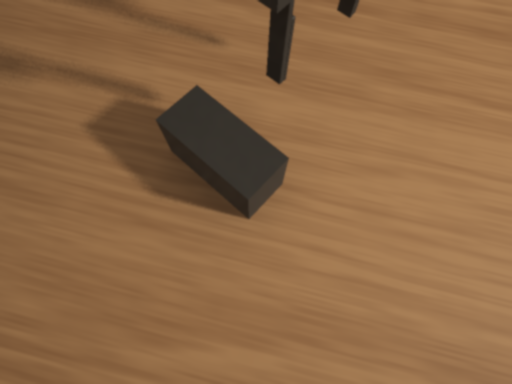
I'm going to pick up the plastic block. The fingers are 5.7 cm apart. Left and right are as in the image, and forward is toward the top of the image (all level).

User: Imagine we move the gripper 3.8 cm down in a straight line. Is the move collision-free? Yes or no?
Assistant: Yes
